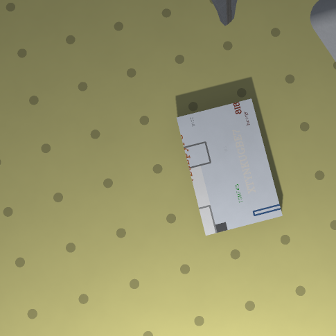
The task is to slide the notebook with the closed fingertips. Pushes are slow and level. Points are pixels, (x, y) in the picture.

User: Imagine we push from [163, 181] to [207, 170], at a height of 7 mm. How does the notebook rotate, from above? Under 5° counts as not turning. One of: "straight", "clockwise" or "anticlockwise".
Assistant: straight

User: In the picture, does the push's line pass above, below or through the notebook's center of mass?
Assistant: Through it

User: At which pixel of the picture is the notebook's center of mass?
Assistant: [229, 166]

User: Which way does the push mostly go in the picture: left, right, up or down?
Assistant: right
